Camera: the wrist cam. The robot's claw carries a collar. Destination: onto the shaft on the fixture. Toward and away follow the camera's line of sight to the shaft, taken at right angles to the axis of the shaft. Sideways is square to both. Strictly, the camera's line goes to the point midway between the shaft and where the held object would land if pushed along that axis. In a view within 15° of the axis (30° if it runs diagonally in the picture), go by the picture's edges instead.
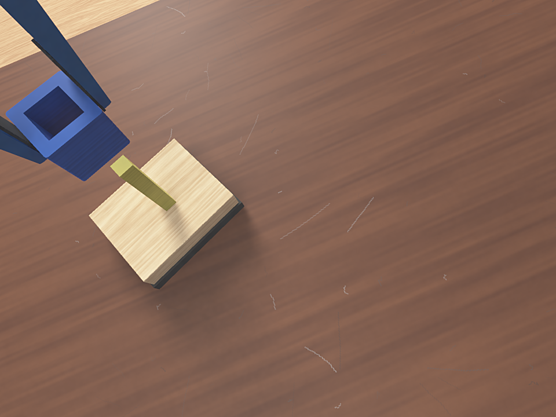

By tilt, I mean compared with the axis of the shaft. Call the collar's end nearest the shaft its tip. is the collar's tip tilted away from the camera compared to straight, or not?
yes
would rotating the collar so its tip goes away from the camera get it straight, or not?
no
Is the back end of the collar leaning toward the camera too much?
Yes
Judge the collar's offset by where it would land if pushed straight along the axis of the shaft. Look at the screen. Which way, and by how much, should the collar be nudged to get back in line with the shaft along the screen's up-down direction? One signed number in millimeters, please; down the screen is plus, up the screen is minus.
-1 mm
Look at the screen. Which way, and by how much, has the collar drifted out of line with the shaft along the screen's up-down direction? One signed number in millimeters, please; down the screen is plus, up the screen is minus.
+1 mm
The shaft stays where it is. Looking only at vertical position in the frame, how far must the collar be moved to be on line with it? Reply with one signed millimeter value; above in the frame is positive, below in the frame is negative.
+1 mm
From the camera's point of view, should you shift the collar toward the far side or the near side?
The far side
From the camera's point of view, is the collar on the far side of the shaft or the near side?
The near side
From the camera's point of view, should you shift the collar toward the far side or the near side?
The far side
